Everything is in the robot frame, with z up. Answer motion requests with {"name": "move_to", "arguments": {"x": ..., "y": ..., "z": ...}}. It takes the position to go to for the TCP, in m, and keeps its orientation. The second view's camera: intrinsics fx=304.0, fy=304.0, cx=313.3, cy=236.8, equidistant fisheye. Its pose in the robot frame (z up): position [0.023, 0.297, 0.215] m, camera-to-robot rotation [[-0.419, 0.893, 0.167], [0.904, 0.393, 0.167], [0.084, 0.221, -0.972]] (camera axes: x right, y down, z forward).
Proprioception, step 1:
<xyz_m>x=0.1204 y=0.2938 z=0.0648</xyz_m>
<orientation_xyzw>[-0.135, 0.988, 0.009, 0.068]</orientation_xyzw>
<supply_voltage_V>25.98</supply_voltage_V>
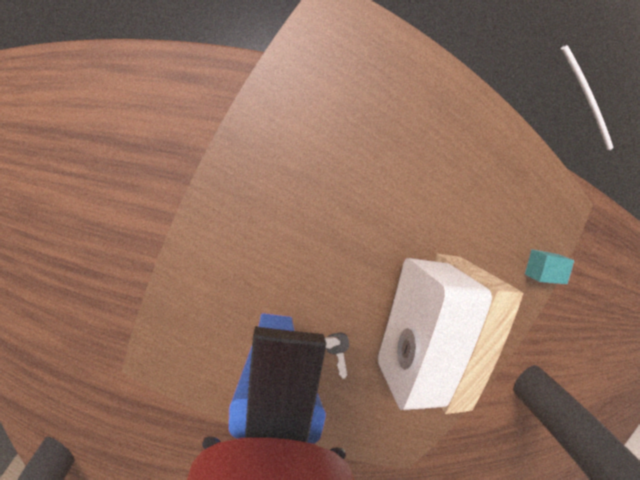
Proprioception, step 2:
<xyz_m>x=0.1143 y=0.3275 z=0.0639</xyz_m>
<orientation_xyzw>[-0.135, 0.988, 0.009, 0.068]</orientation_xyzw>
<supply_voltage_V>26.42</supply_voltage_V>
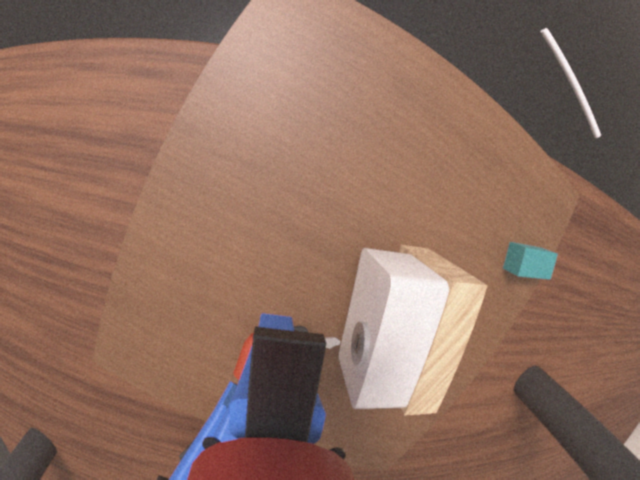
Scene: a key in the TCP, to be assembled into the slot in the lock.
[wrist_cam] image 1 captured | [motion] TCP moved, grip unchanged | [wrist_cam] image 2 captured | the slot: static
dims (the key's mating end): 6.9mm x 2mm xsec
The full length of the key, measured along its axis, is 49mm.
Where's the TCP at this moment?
x=0.1143 y=0.3275 z=0.0639
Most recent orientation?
[-0.135, 0.988, 0.009, 0.068]
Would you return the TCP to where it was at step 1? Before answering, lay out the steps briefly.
Now at x=0.1143 y=0.3275 z=0.0639
Move by x=0.0061 y=-0.0337 z=0.0009
x: 0.1143 + 0.0061 = 0.1204
y: 0.3275 - 0.0337 = 0.2938
z: 0.0639 + 0.0009 = 0.0648
=> {"name": "move_to", "arguments": {"x": 0.1204, "y": 0.2938, "z": 0.0648}}
